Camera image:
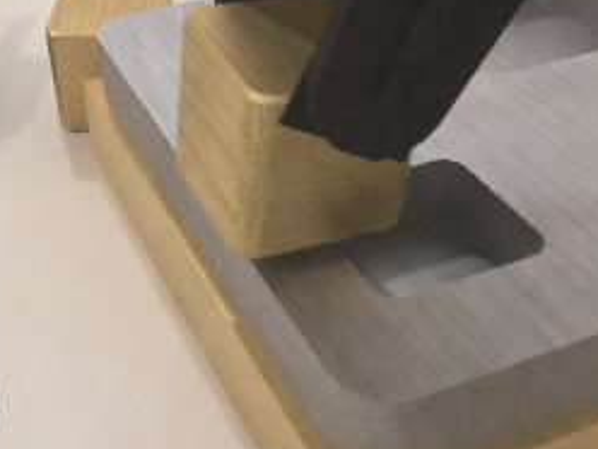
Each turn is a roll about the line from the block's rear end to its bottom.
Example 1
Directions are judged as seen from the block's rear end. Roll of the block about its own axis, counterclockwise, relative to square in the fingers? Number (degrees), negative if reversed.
3
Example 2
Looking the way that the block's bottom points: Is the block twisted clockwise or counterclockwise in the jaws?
counterclockwise
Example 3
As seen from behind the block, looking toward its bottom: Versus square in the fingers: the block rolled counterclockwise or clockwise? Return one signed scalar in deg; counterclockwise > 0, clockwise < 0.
3
